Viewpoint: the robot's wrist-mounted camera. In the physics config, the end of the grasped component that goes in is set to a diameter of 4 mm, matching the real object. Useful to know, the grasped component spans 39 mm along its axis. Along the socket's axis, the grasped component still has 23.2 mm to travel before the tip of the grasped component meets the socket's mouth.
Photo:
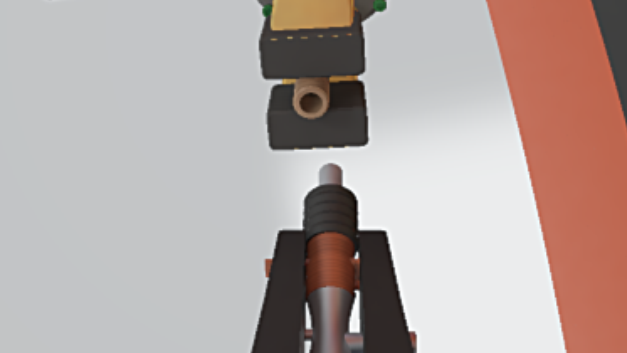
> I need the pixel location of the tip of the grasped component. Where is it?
(330, 172)
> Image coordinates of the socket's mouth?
(311, 103)
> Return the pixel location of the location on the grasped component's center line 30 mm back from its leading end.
(330, 313)
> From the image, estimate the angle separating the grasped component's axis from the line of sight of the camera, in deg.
39°
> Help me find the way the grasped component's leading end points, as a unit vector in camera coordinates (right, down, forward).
[0.00, -0.46, 0.89]
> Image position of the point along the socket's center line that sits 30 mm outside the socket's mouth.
(306, 185)
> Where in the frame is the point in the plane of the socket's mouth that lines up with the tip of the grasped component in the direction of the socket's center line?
(330, 110)
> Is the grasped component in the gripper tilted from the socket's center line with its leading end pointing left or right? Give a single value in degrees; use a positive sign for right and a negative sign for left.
0
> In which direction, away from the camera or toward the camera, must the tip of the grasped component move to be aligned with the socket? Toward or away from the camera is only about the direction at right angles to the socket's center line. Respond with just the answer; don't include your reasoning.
toward
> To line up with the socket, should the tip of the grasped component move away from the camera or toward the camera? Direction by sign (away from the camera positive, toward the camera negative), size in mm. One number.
-1.5
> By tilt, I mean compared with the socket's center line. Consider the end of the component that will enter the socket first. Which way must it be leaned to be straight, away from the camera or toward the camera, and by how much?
Away from the camera, 8°
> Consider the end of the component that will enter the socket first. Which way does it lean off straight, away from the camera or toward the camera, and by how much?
Toward the camera, 8°
